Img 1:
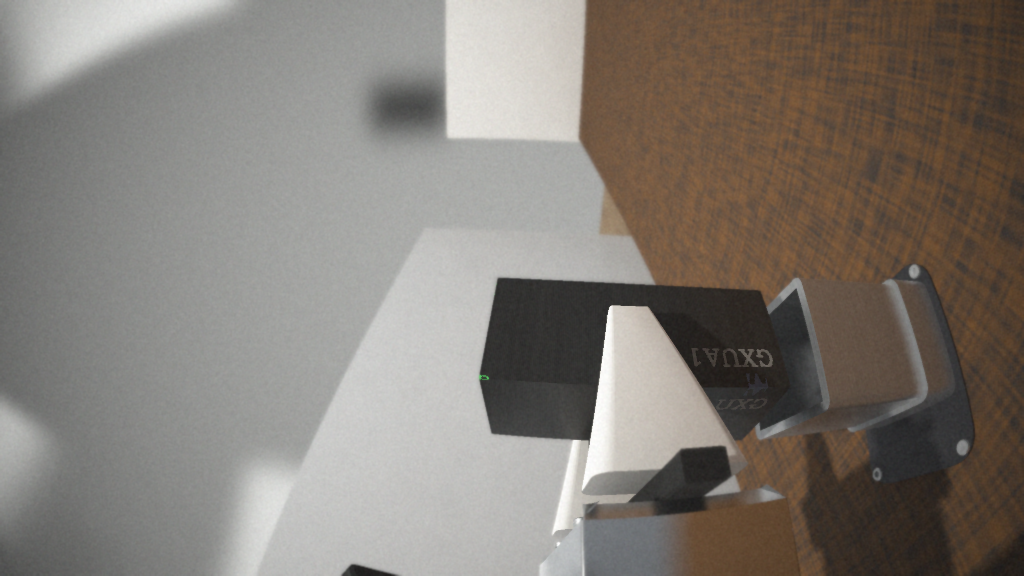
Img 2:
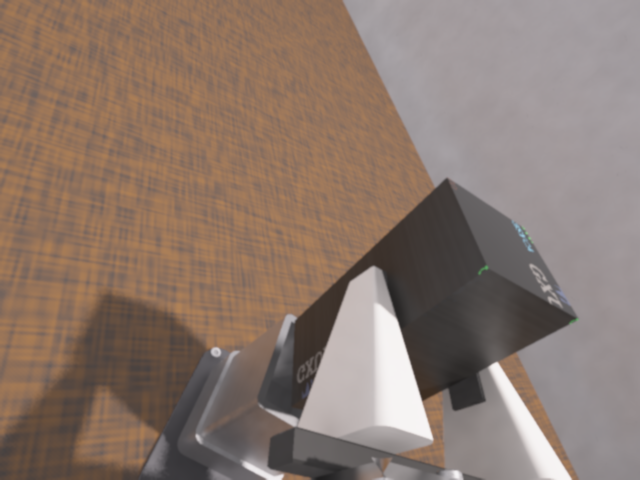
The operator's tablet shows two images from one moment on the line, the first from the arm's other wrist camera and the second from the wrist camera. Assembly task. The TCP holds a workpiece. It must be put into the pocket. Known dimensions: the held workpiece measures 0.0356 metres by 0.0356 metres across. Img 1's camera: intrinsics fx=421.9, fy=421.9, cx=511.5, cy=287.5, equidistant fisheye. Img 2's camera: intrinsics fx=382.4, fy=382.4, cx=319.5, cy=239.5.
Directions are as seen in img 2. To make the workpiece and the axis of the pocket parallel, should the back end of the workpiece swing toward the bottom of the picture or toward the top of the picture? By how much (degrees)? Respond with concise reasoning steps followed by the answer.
Tip at (331,372)
50 mm back along its center line: (420,308)
If it were straight, that would be at (428,319)
The difference has a component of 13.7 px toward the top of the picture
At about 3.24 px/mm, that's 13.7 / 3.24 = 4.2 mm
Its back end leans asin(4.2 / 50) = 5° that way, so its tip points toward the bottom of the picture
=> 5 degrees down
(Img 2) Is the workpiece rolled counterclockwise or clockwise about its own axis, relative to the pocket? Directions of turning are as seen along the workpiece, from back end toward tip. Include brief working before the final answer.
Across its tip, its midline runs from (329,333) to (333,418)
Matched to the pocket, that would run from (337,337) to (324,414)
So it's rolled about 13° counterclockwise
=> counterclockwise
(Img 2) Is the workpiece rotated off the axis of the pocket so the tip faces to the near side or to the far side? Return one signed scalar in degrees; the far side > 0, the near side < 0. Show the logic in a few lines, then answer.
Tip at (331,372)
50 mm back along its center line: (420,308)
If it were straight, that would be at (428,319)
The difference has a component of 0.6 px to the near side
At about 1.56 px/mm, that's 0.6 / 1.56 = 0.4 mm
Its back end leans asin(0.4 / 50) = 0° that way
=> 0
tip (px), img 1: (753,367)
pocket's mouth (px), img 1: (779,364)
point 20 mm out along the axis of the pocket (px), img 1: (730,365)
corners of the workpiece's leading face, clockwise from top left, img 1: (760,290), (790,386), (742,440), (725,354)
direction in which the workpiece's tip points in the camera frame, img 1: [0.99, 0.05, -0.11]
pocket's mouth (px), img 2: (315,379)
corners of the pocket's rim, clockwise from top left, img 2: (291,321), (354,363), (342,444), (264,399)
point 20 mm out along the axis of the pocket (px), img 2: (346,362)
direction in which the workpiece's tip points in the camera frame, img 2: [-0.56, 0.61, 0.56]
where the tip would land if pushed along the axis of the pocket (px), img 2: (314,381)
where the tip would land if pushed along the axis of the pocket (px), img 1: (780,367)
